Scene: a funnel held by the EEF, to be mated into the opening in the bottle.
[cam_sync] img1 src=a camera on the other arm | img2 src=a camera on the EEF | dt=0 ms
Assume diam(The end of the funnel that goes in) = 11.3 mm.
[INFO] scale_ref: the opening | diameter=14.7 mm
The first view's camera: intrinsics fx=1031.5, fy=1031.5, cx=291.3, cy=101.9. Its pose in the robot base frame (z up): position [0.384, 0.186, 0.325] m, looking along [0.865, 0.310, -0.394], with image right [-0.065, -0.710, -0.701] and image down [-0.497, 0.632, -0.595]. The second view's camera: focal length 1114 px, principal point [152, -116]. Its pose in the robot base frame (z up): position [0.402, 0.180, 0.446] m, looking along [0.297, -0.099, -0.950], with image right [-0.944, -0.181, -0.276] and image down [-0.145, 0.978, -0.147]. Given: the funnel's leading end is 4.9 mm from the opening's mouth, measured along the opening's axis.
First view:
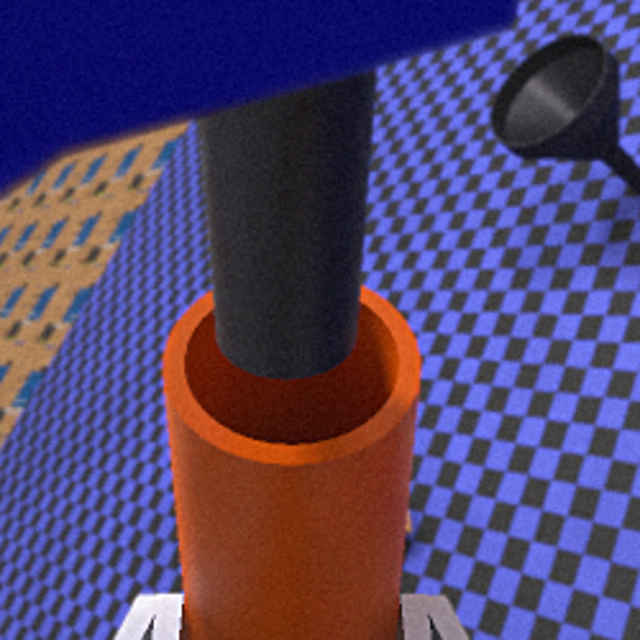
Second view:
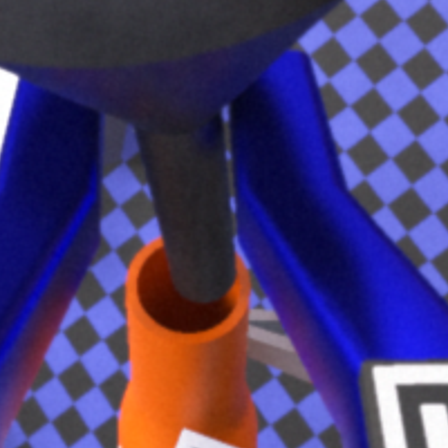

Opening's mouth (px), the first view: [291, 356]
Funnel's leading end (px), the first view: [286, 331]
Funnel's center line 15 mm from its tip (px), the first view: [286, 122]
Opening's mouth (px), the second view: [188, 284]
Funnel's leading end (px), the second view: [204, 273]
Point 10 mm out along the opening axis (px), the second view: [188, 244]
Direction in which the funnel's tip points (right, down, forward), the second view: [0.13, 0.80, 0.58]
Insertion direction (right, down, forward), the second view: [0.02, 0.78, 0.62]
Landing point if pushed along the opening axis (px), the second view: [204, 292]
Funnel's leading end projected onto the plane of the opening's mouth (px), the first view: [286, 385]
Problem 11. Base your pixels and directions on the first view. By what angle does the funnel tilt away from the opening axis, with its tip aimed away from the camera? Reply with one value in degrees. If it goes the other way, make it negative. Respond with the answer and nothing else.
-7
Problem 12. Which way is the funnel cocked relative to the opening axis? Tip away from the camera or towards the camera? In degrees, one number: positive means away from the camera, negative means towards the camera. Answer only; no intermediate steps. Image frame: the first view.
-7
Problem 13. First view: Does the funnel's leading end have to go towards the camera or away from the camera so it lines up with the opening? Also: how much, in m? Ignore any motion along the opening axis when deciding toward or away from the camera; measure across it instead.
Away, 0.0025 m
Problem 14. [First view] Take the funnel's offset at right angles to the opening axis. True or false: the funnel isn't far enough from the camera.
True
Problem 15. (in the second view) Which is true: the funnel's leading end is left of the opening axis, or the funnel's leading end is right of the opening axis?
Right
